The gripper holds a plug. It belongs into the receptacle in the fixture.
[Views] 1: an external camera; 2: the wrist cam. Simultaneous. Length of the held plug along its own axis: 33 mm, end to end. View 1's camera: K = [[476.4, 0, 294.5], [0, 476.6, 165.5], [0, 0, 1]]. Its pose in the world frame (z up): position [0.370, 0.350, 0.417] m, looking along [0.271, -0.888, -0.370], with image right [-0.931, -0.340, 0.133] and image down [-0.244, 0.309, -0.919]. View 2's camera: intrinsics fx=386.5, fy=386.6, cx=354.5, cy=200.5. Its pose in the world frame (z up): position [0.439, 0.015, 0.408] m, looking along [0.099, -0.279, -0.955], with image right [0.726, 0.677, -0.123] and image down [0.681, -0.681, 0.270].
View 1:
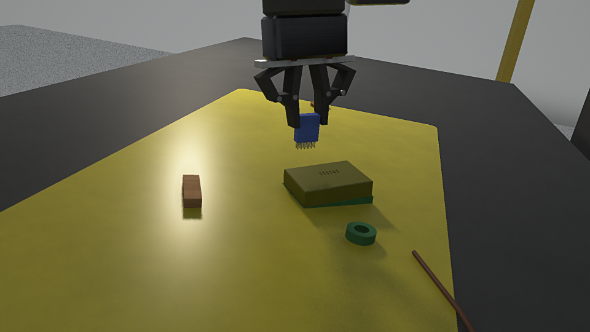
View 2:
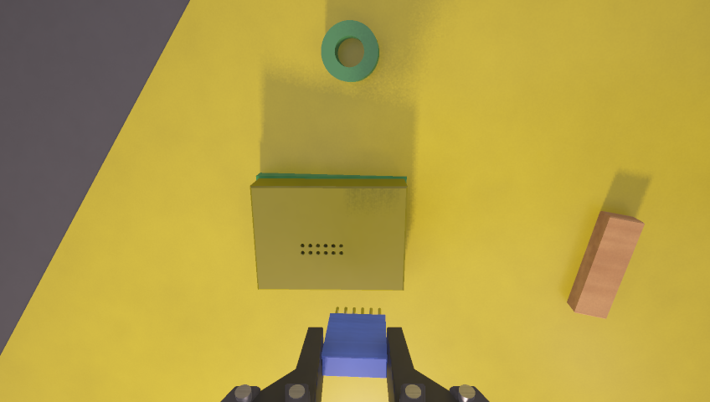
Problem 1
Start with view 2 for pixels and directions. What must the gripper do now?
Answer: Tilt the plug's tail end 2° right, pivoting on its tip. Shift the plug 19.0 mm left and 18.0 mm closer to the camera. Then slide it straight in.
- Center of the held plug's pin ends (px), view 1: (305, 147)
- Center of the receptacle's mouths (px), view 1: (329, 172)
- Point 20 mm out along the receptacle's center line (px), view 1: (330, 152)
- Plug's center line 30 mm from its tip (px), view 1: (307, 117)
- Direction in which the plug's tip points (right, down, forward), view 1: [-0.07, 0.92, 0.39]
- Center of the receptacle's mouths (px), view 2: (321, 249)
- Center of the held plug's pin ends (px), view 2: (358, 312)
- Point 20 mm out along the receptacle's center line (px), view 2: (316, 268)
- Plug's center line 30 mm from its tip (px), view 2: (354, 361)
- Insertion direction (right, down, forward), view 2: [0.02, -0.27, 0.96]
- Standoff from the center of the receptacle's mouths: 19.3 mm
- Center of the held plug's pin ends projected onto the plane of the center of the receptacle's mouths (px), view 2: (358, 289)
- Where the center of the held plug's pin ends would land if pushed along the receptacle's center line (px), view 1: (304, 166)
